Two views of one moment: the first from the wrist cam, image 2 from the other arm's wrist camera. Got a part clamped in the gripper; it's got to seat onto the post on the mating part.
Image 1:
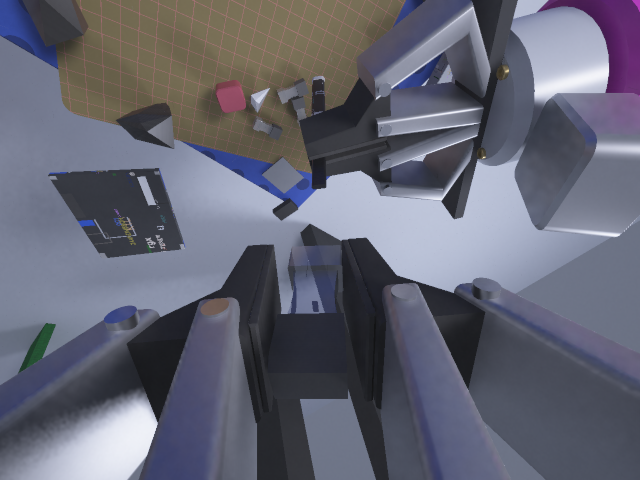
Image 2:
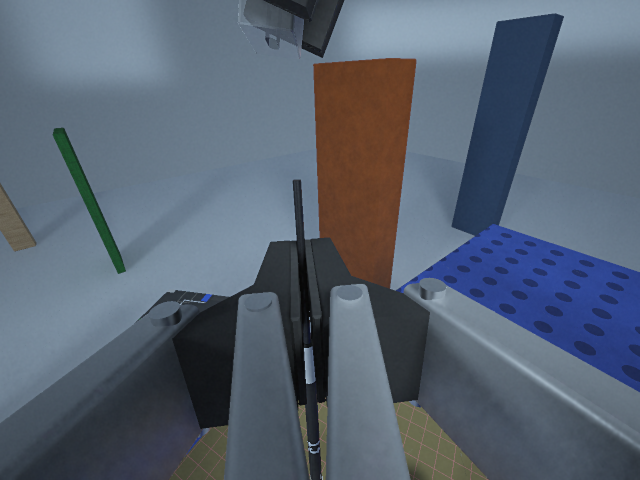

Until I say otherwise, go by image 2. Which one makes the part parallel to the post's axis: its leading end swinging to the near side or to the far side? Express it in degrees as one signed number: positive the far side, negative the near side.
1

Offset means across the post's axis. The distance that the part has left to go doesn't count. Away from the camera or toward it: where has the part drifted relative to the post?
Away from it

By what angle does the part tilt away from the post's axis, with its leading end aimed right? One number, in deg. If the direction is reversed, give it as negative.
-10

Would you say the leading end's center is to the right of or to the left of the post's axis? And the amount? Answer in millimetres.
left, 4 mm

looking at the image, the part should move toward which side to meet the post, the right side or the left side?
the right side

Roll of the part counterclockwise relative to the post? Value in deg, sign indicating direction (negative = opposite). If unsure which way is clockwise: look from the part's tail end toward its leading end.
-4

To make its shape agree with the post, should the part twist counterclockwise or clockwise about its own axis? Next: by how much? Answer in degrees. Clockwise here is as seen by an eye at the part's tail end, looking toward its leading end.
counterclockwise, 4°

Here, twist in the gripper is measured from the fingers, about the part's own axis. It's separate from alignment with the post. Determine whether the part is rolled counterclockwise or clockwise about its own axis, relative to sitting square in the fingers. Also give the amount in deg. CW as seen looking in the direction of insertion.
counterclockwise, 3°
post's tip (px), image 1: (319, 186)
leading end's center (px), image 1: (317, 259)
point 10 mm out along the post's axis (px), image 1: (319, 205)
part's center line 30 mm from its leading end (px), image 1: (311, 352)
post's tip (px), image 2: (296, 180)
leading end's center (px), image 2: (272, 43)
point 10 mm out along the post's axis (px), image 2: (294, 138)
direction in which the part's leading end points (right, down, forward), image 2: [-0.13, 0.97, 0.21]
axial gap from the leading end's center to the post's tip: 31 mm
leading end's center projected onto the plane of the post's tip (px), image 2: (282, 180)
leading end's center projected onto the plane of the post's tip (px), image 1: (317, 194)

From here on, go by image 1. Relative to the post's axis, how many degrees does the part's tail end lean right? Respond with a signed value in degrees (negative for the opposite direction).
-3

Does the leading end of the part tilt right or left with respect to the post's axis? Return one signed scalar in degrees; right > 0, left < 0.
3
